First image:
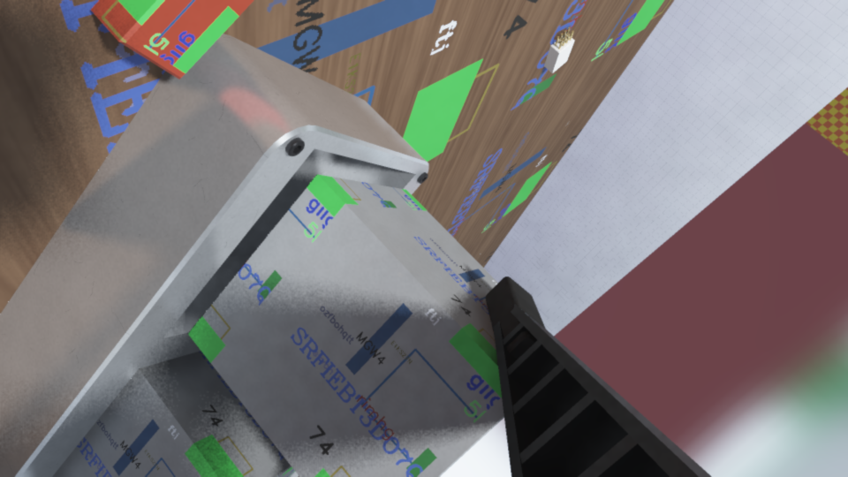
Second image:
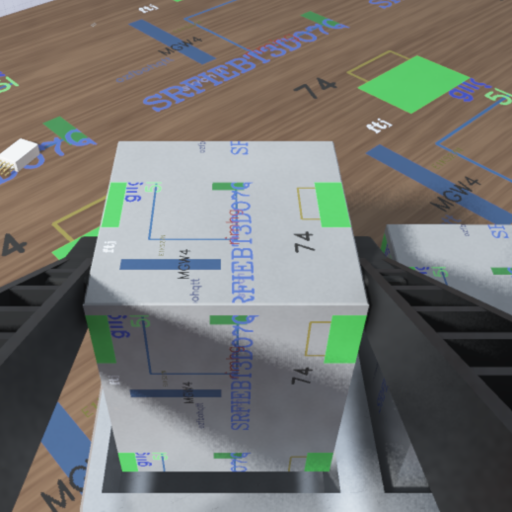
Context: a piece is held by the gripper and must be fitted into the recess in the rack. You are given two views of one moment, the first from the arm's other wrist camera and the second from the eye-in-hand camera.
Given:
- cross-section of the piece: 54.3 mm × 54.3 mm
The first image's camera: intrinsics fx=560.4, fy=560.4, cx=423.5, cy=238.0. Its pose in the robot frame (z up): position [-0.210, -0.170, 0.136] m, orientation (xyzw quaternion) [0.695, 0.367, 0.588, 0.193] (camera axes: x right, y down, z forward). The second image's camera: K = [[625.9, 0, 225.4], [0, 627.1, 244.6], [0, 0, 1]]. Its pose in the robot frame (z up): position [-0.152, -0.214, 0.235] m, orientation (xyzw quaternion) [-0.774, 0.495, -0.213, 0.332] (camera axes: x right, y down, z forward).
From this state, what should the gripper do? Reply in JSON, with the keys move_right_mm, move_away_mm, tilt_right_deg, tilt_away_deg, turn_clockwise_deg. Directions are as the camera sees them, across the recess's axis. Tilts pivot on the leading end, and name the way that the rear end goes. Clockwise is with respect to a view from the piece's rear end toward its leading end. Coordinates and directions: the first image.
{"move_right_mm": 0.7, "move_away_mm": -1.4, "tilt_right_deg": 0, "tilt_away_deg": 0, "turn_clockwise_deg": 0}
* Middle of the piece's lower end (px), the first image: (309, 252)
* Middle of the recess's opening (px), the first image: (306, 245)
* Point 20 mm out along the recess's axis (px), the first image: (351, 296)
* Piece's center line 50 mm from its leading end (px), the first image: (427, 385)
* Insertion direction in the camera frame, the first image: [-0.68, -0.70, 0.23]
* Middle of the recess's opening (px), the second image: (221, 390)
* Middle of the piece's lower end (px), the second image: (225, 384)
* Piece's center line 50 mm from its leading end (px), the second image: (225, 264)
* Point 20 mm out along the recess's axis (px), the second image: (221, 348)
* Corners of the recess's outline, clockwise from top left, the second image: (128, 309), (316, 309), (341, 493), (101, 493)
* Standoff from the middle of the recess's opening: 1.7 mm
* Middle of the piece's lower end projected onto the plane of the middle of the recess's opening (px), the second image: (225, 387)
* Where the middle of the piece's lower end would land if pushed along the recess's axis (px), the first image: (305, 248)
